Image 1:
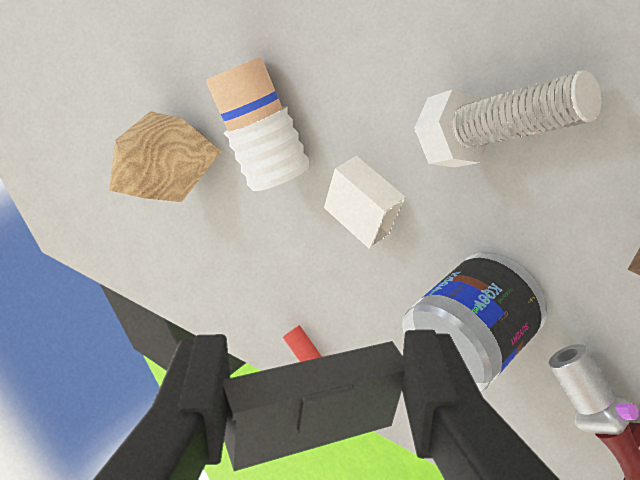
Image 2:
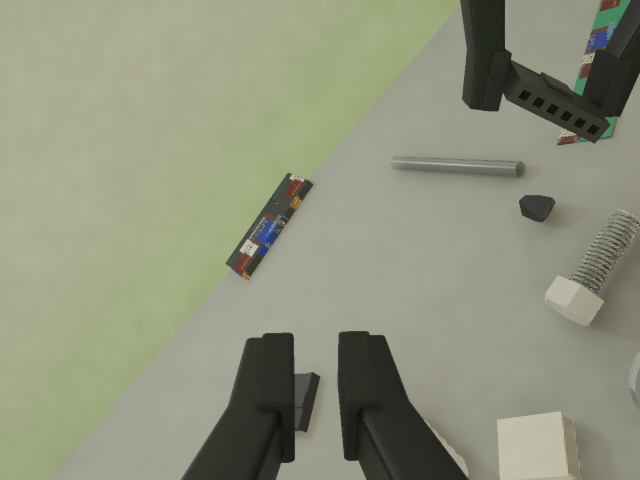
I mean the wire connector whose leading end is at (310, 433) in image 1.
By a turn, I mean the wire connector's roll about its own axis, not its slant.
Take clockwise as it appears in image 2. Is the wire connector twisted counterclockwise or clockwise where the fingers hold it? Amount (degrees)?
Clockwise, 20°
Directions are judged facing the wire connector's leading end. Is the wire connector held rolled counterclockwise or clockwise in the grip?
Clockwise
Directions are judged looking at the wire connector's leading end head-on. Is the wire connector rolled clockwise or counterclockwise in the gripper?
Clockwise
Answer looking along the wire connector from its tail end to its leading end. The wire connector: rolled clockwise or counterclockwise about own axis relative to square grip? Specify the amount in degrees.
Counterclockwise, 20°
